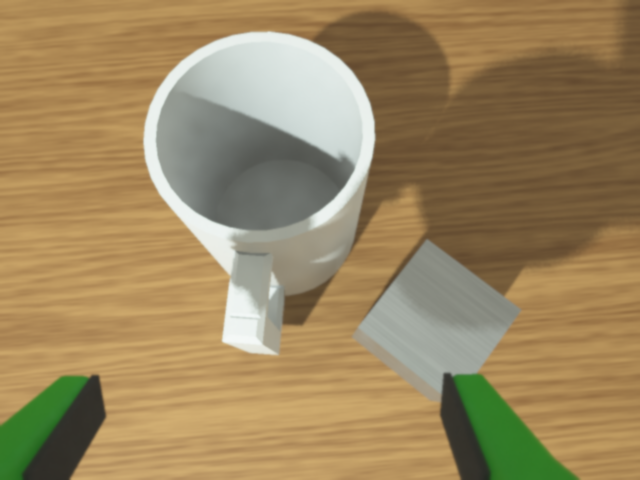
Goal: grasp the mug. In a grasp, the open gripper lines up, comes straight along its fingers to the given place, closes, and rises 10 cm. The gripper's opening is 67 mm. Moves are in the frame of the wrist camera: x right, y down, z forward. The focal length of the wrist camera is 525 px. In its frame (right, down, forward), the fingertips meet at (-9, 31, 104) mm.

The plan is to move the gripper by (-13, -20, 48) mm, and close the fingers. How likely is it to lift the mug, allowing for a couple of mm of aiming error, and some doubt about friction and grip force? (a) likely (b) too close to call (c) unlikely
c
